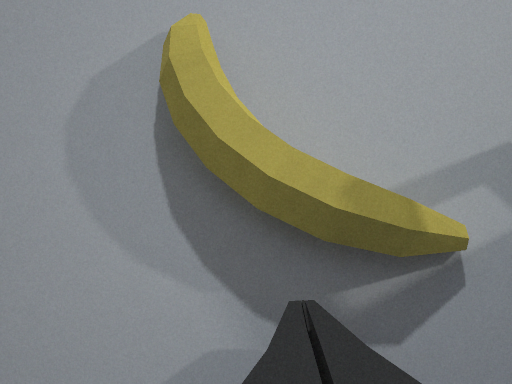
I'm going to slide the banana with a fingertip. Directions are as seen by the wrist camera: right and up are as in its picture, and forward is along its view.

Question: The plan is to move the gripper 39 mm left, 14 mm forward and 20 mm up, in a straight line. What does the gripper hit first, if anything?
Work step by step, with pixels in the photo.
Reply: Path of the gripper's tip: (301, 310) to (177, 236)
Height above the table: 10 mm to 10 mm
Nothing is in the way.
Answer: Nothing
